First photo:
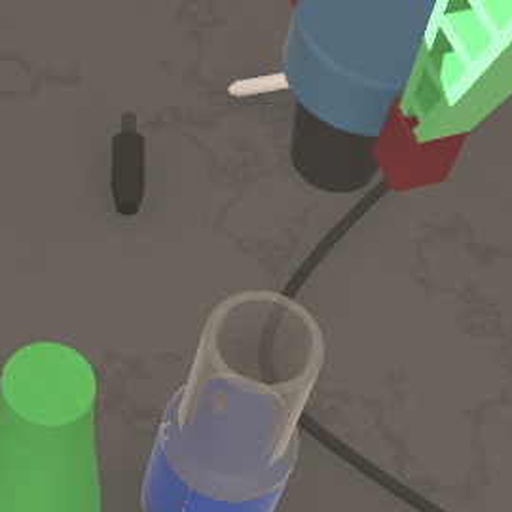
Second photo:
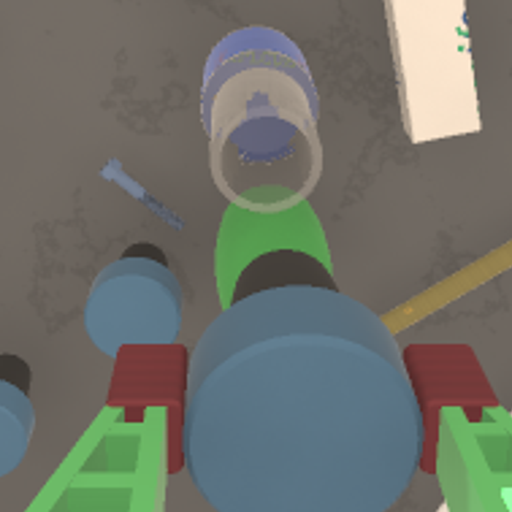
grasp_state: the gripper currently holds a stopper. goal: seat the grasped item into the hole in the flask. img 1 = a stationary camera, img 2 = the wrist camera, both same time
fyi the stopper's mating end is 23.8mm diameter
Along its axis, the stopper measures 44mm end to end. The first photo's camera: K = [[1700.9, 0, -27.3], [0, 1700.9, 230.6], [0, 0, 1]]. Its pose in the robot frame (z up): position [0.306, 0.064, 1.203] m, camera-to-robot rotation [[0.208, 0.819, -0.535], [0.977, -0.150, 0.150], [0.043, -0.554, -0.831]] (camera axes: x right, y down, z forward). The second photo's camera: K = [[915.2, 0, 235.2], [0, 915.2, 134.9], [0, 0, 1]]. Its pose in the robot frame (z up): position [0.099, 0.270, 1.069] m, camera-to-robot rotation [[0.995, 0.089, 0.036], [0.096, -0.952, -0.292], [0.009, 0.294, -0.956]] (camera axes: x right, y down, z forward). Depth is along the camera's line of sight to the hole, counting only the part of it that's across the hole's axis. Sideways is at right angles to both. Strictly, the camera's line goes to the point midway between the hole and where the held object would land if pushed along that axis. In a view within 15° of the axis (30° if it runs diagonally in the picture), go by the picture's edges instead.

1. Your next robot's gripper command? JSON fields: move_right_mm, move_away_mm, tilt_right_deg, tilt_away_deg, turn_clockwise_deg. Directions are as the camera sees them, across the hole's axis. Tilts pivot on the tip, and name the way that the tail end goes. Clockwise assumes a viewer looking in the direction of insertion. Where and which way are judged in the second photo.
{"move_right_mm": -0.2, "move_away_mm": 0.2, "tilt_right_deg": 0, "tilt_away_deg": 0, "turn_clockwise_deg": 0}
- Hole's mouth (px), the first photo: [264, 341]
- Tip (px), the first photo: [333, 156]
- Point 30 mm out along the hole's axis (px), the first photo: [288, 277]
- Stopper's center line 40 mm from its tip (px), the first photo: [379, 33]
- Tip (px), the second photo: [284, 295]
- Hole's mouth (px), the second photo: [266, 160]
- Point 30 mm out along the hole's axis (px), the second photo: [271, 202]
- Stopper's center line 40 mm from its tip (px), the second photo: [301, 426]
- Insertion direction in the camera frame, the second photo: [-0.01, -0.29, 0.96]
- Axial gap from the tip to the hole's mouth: 77.7 mm
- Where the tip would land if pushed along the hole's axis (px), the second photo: [267, 160]
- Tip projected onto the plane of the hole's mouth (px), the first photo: [265, 341]
